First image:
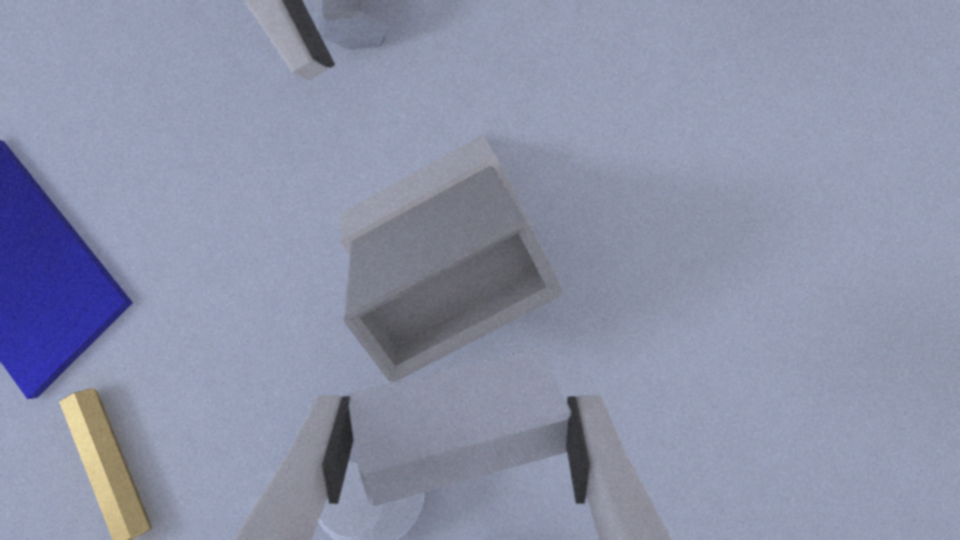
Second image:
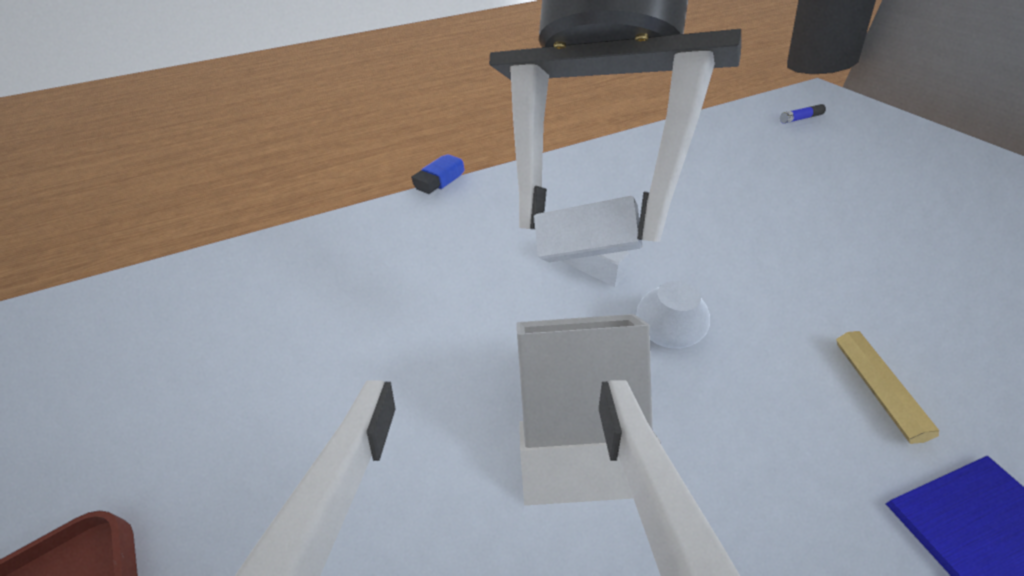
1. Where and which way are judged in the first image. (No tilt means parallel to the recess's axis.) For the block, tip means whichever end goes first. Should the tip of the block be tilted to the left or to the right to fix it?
The tip should be tilted to the right.

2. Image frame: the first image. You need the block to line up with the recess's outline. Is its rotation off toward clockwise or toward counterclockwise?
It's off toward clockwise.

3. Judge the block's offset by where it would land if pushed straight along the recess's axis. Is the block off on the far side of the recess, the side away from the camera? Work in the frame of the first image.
Yes

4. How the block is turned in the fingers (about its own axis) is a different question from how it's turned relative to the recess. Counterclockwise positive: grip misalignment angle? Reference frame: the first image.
+3°

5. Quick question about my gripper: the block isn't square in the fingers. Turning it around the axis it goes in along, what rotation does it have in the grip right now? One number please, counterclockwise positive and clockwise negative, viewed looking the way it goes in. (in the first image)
3°

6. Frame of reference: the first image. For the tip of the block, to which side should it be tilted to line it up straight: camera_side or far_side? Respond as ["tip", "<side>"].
["tip", "far_side"]

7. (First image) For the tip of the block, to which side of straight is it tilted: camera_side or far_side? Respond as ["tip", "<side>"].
["tip", "camera_side"]

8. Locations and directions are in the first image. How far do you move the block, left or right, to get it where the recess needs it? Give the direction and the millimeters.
6.1 mm right
